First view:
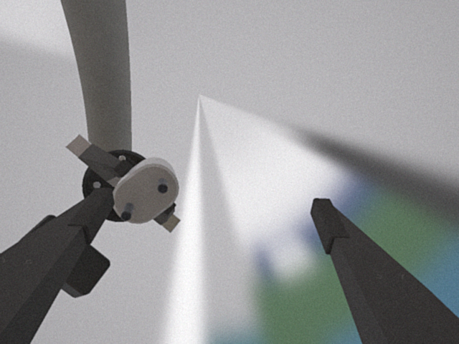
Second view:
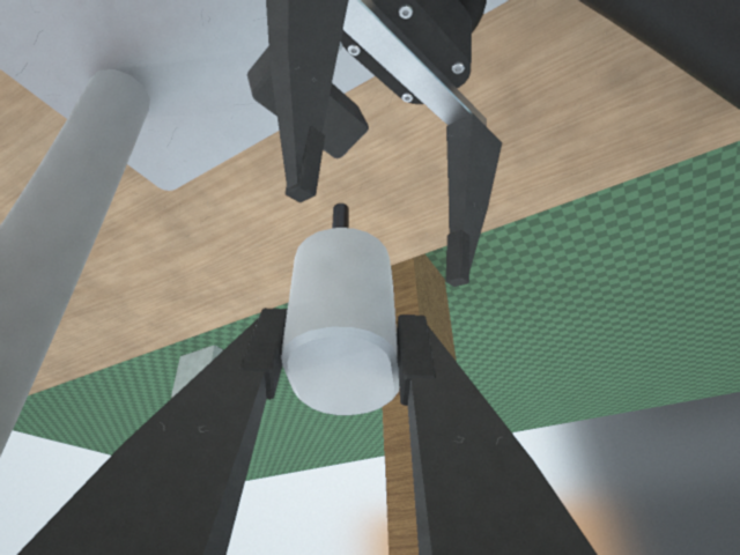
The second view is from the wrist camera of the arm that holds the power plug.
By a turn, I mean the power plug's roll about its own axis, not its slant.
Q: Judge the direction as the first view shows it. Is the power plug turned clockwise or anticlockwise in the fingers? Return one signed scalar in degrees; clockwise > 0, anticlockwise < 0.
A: +9
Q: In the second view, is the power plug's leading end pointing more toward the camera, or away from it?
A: away
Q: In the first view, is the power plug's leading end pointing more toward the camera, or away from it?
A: toward
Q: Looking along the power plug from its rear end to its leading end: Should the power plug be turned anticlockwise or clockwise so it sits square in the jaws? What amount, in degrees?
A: clockwise, 9°
